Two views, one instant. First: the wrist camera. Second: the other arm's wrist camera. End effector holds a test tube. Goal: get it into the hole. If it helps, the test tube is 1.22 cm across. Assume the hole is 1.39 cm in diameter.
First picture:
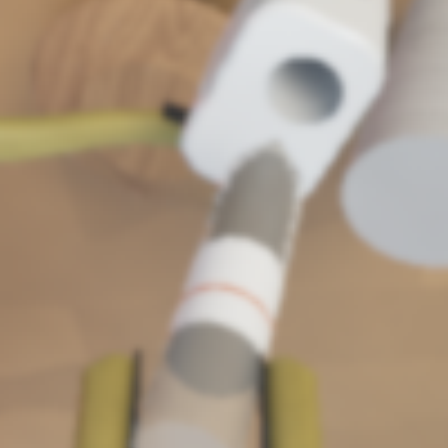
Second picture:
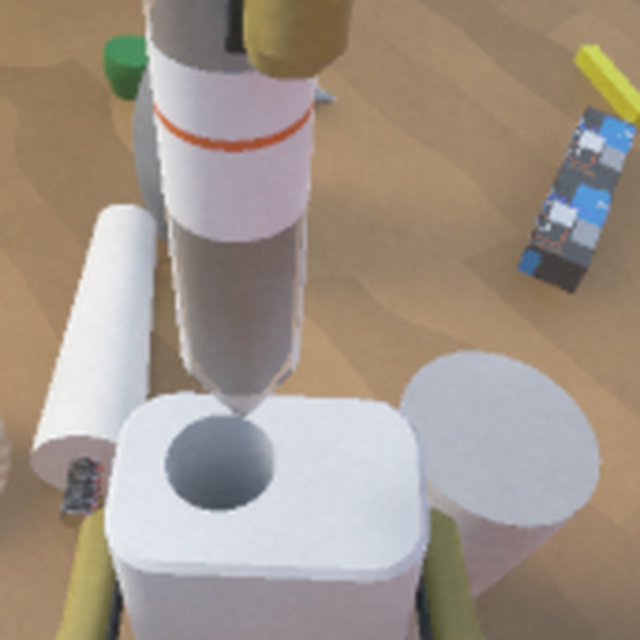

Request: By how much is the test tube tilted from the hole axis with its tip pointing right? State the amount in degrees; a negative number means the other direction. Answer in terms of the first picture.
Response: 2

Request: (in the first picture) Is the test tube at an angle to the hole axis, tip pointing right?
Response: yes

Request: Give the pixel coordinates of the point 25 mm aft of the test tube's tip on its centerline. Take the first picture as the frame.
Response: [248, 238]

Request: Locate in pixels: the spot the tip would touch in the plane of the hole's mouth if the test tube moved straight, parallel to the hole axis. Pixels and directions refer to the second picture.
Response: [246, 476]

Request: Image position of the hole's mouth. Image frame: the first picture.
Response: [304, 91]

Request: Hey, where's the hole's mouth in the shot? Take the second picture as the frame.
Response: [220, 460]

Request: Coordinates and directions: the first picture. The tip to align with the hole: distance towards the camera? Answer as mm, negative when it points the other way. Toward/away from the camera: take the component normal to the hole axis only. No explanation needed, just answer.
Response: 3

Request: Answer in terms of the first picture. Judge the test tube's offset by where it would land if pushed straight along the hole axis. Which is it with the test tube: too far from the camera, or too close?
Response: Too far from the camera, 3 mm.

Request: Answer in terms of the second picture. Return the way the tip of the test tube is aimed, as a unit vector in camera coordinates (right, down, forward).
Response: [-0.01, 0.66, 0.75]

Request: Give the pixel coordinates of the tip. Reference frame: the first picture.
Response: [274, 147]

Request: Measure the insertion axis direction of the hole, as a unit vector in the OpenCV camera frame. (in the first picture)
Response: [0.15, -0.48, 0.87]

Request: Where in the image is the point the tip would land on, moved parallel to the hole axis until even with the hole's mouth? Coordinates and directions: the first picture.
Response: [284, 100]

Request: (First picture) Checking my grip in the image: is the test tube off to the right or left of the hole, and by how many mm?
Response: Left, 3 mm

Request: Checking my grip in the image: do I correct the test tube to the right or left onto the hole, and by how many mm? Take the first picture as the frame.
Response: Right, 3 mm

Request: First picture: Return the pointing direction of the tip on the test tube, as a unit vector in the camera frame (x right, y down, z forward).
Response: [0.19, -0.47, 0.86]

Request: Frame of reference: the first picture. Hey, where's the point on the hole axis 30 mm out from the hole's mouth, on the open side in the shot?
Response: [286, 188]

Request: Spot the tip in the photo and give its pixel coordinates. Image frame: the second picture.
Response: [242, 404]

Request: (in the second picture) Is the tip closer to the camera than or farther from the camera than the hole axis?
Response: closer

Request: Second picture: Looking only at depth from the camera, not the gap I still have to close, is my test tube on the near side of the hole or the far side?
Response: It's on the near side.
